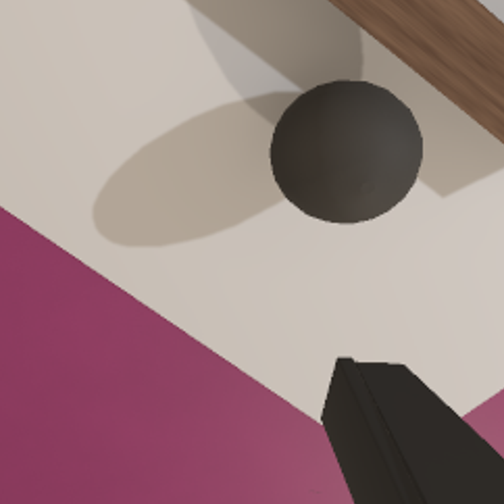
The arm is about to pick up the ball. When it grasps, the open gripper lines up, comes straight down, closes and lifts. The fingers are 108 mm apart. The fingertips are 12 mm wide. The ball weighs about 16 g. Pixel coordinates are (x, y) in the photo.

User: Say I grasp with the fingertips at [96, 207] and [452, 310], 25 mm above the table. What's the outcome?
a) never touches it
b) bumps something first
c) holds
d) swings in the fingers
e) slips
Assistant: a
